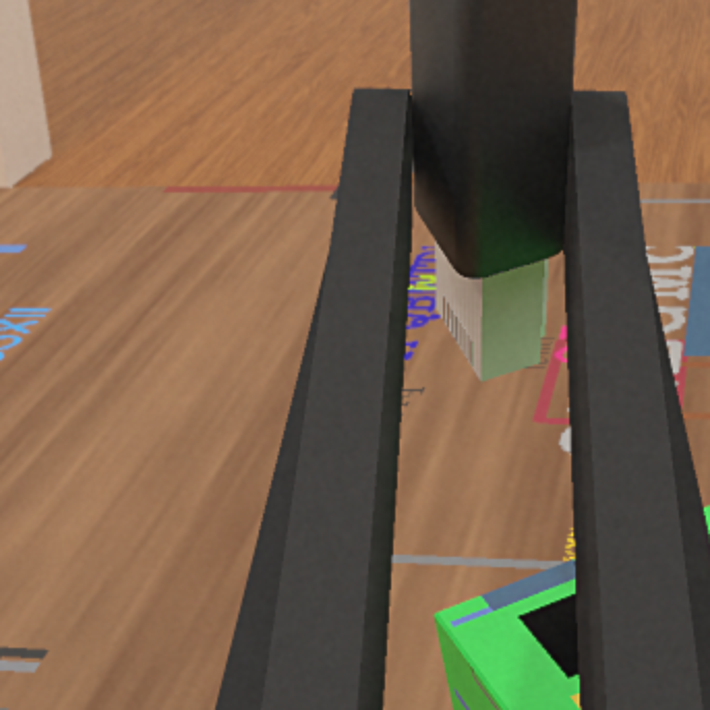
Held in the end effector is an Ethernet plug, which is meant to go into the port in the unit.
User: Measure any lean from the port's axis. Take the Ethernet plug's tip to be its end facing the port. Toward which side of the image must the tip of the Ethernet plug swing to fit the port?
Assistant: Right
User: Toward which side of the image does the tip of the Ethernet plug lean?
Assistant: Left
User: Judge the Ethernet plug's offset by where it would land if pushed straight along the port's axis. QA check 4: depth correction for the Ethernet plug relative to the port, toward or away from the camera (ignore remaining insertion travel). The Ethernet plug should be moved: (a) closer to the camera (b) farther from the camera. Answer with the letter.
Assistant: a
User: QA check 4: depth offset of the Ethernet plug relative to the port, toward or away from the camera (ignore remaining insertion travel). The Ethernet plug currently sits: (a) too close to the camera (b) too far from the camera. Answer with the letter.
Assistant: b
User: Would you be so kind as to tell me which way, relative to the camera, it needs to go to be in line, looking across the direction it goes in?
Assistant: Toward the camera
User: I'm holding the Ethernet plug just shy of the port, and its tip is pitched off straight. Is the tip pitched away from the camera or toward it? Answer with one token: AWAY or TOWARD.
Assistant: AWAY
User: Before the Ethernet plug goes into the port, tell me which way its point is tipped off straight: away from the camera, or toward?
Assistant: Away
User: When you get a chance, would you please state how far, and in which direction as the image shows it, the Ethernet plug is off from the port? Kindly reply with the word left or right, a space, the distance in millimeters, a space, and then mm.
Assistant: left 3.4 mm
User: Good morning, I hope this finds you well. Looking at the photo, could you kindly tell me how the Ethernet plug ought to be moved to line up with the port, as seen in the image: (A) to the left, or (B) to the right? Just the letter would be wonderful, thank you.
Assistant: B
